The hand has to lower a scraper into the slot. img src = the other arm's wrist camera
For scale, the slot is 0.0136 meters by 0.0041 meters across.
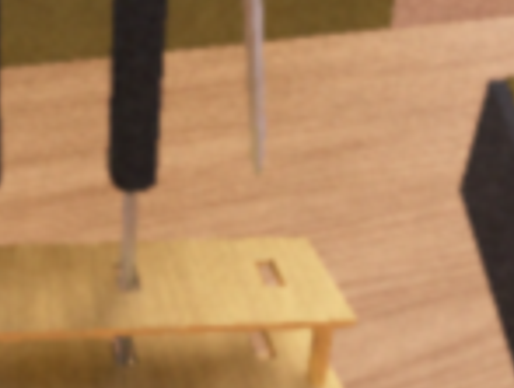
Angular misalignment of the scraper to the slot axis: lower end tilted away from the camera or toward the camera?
Away

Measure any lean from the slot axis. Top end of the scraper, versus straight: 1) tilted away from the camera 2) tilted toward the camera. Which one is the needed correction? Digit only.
1

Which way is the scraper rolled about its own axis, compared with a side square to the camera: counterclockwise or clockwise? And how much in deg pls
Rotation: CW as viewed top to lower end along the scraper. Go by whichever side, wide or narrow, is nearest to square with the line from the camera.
Hard to tell from this view: probably between 38 deg clockwise and 3 deg clockwise. A closer look or another angle would help.

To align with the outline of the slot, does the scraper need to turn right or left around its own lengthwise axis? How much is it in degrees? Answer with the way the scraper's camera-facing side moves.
Can't tell exactly from this view: somewhere between 1 deg left and 34 deg right. I'd look again from closer, or from another side.
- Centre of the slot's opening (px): (268, 271)
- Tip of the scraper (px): (259, 172)
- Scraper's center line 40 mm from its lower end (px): (253, 26)
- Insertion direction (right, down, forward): [-0.05, 0.93, 0.36]
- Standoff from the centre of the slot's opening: 25.2 mm
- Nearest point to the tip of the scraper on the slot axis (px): (278, 180)
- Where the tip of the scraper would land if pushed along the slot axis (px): (249, 261)
